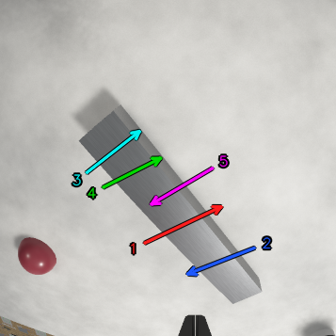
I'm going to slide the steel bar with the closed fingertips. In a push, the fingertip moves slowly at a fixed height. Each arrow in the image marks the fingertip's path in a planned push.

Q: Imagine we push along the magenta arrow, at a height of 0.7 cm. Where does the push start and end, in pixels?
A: From (212, 168) to (151, 203)

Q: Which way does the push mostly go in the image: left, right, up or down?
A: left

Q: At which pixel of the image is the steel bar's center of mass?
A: (187, 224)

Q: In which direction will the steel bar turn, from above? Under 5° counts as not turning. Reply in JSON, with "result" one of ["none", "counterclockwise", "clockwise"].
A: {"result": "counterclockwise"}
